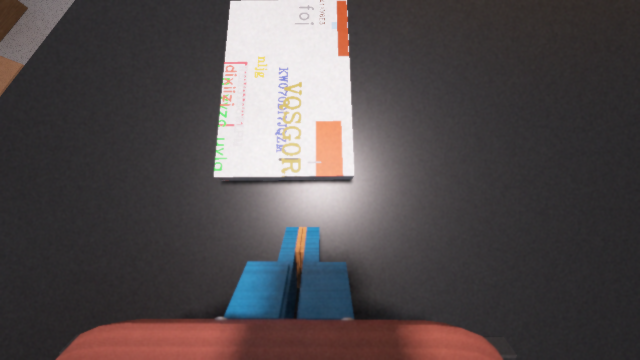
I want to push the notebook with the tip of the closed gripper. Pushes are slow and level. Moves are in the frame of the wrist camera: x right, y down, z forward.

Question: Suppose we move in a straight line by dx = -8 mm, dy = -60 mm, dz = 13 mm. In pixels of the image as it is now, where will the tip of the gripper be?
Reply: [291, 141]

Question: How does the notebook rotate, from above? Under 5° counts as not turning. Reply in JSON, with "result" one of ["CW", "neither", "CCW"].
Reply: {"result": "neither"}
